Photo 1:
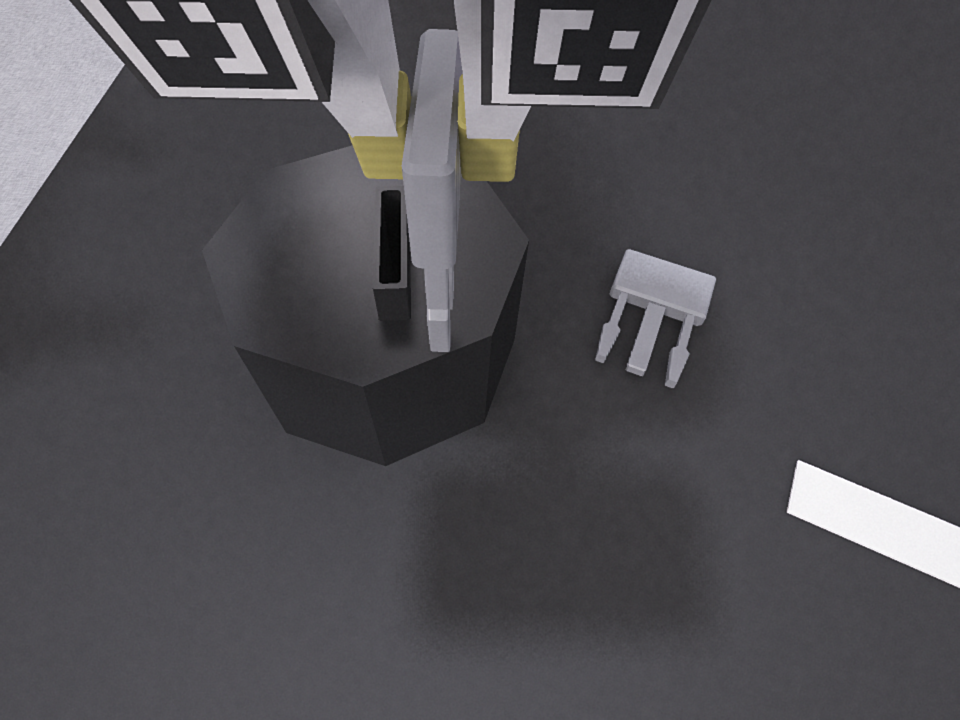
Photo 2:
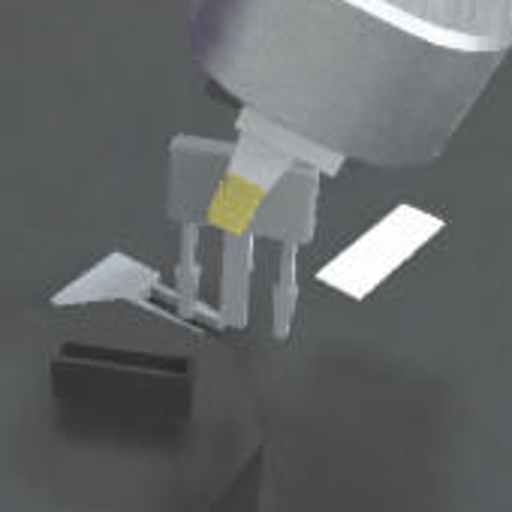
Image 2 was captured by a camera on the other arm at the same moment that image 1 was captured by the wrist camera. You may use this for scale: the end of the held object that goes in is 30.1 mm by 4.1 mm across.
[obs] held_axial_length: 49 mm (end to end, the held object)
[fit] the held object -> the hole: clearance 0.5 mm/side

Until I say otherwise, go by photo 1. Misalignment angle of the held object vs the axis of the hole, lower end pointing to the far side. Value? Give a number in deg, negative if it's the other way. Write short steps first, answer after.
If it were straight, the held object would be seen about 38° from end-on
It's seen about 38° from end-on
Its back end leans 38 - 38 = 0°
=> 0
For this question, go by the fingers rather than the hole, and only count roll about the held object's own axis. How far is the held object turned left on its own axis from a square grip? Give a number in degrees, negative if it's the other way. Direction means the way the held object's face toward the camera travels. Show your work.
Across its lower end, its midline runs from (434, 299) to (453, 299)
Square in the fingers, that would run from (434, 299) to (453, 299)
So it's rolled about 0°
=> 0
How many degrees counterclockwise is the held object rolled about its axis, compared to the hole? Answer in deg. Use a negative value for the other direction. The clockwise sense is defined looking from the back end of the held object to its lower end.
-6
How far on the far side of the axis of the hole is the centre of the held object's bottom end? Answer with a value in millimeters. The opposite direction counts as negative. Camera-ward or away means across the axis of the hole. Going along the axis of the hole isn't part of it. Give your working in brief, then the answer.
Photo 1: lower end at (443, 299), hole at (390, 234)
Photo 2: lower end at (233, 322), hole at (123, 357)
Let g be the gap along the axis, d the offset away from photo 1's camera, and s the offset to the right in photo 1
s ≈ 10.8 mm
In photo 1 it looks -15.0 mm out along the axis: 0.7 g + 0.72 d - 0.04 s = -15.0
In photo 2 it looks 26.6 mm across the axis (right is positive): -0.99 d + 0.16 s = 26.6
Solving: g = 5.0 mm, d = -25.1 mm
=> -25.1
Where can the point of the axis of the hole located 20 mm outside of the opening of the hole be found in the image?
(381, 168)
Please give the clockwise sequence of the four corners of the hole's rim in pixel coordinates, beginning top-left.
(381, 190), (400, 189), (400, 283), (378, 284)
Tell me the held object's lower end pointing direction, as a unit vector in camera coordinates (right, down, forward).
[-0.03, 0.53, 0.85]
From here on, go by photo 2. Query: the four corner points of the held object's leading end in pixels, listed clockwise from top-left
(182, 306), (289, 328), (285, 339), (177, 316)
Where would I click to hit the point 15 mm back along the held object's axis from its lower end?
(236, 273)
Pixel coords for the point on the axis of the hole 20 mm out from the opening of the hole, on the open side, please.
(124, 291)
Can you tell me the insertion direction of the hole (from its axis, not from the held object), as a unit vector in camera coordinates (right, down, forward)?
[-0.04, 0.88, 0.47]
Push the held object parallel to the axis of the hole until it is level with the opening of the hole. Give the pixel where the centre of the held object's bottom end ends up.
(232, 338)
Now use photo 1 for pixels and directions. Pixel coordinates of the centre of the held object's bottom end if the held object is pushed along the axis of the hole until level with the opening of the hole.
(444, 313)
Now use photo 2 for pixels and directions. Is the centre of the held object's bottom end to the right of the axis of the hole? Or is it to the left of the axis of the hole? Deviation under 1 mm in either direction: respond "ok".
right
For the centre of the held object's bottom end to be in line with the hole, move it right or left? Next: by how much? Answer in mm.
26.2 mm left
